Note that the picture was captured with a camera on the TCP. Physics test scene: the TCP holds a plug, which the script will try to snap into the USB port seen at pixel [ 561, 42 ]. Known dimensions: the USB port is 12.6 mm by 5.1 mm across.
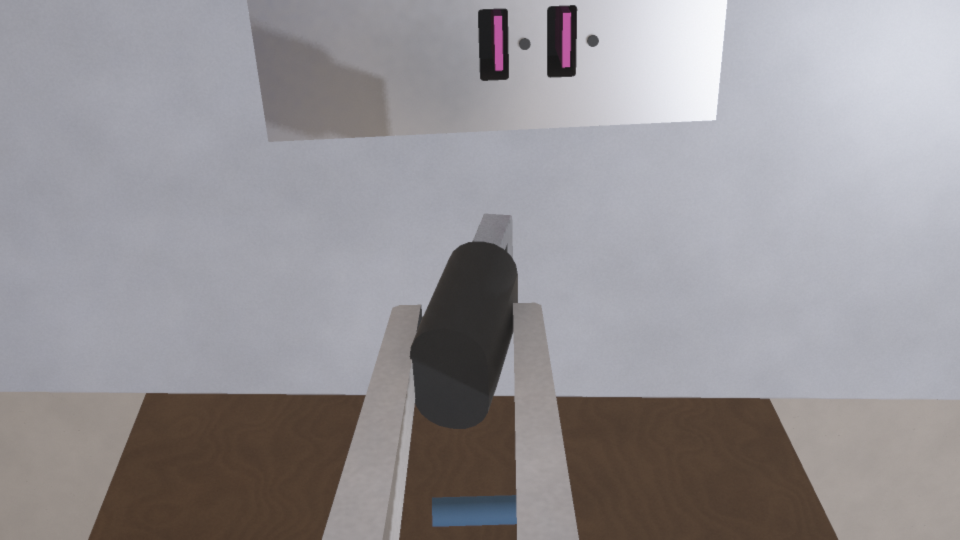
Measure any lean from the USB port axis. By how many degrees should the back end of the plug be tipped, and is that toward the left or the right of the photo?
14°, toward the right.
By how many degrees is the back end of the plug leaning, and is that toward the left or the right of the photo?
14°, toward the left.
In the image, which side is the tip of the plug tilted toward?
Right
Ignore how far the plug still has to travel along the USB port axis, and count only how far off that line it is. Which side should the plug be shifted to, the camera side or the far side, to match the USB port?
The camera side, 19.4 mm.
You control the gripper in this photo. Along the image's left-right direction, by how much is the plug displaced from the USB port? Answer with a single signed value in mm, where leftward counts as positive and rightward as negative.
+17.9 mm
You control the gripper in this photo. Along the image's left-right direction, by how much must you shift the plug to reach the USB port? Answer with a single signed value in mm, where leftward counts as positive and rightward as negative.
-17.9 mm
